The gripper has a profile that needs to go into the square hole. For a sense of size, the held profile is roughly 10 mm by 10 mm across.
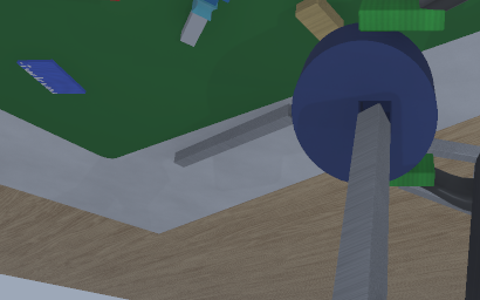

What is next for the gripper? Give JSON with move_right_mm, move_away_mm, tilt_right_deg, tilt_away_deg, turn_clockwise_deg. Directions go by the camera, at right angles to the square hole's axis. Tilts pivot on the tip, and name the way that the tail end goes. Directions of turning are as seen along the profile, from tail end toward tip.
{"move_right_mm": 0.3, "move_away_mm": 0.2, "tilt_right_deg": 0, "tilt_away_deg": 0, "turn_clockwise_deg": 26}
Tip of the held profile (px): (374, 119)
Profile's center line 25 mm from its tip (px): (371, 148)
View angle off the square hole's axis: 23°
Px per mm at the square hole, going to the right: 2.5
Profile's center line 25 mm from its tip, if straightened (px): (371, 148)
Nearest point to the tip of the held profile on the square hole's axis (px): (374, 120)
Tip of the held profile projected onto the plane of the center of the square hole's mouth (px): (374, 116)
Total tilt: 0°
